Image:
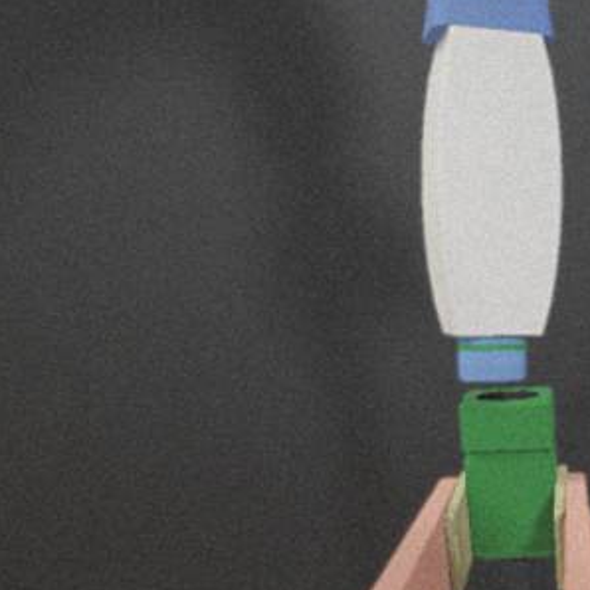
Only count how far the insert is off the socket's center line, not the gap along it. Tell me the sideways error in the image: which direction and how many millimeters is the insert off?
Left, 1.8 mm
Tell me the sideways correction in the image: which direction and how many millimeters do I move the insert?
Right, 1.8 mm
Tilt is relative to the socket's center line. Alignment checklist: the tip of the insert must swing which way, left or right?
right
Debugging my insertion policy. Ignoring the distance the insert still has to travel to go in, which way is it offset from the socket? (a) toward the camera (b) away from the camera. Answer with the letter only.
a
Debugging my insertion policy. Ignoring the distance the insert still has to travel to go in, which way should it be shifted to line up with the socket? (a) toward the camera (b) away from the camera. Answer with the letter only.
b
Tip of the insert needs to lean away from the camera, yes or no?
Yes
